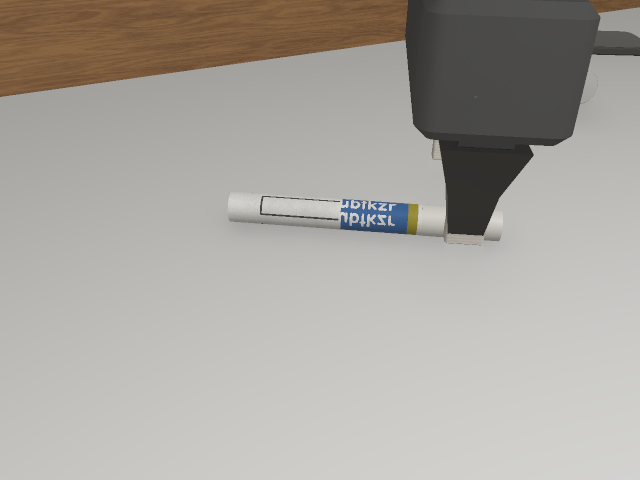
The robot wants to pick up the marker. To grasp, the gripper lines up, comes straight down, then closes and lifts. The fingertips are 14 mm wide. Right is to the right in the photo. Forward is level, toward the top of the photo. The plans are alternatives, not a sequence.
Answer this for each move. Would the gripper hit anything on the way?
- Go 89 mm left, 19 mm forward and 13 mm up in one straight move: No.
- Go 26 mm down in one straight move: Yes.
